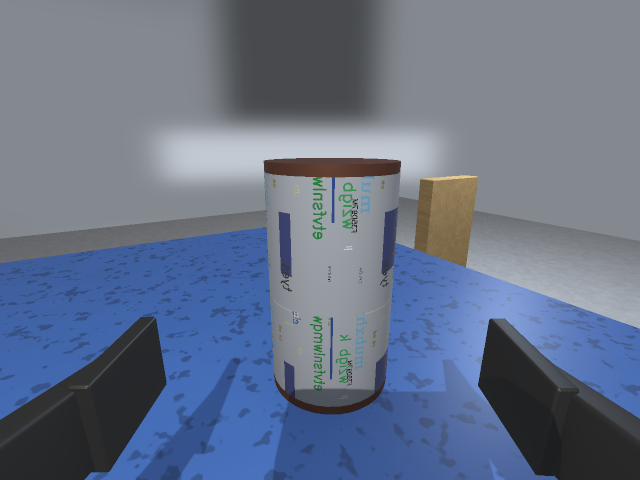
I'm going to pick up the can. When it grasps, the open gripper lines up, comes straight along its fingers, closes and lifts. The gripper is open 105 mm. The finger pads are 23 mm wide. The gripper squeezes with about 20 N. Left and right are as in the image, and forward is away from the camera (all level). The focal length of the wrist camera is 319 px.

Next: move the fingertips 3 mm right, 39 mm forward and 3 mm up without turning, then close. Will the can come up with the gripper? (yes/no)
no

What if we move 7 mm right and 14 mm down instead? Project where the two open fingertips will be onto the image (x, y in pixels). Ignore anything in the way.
[189, 387] and [497, 388]

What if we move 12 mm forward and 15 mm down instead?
[182, 365] and [461, 367]
